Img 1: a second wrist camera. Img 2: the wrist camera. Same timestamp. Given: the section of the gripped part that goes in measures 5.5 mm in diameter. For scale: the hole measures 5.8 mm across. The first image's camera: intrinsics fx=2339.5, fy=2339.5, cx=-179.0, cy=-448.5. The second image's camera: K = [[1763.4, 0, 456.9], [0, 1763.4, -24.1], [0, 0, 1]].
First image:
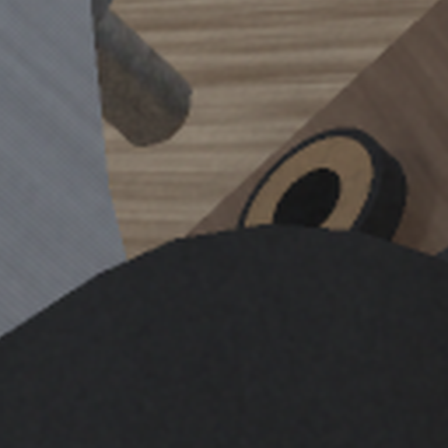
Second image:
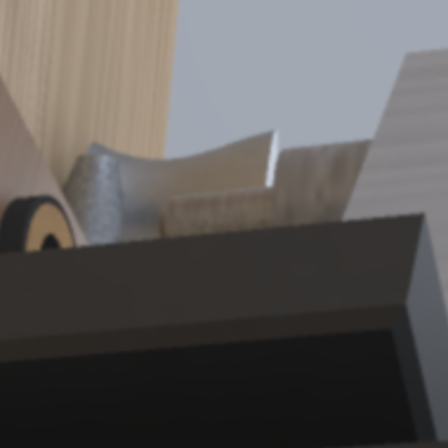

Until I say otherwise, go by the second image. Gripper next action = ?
Move the gripped part 2.1 mm down in the image and 1.2 mm away from the camera. Then push it straight in.
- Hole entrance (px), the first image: (306, 205)
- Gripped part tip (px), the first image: (167, 120)
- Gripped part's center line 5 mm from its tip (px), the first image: (116, 72)
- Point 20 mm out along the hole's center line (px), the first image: (103, 15)
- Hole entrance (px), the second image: (51, 266)
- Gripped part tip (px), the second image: (166, 229)
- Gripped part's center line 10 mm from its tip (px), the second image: (279, 217)
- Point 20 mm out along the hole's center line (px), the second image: (274, 243)
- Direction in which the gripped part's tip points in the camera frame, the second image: [-0.98, 0.12, 0.15]
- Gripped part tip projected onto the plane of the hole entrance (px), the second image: (44, 242)
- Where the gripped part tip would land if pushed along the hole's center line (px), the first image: (277, 222)
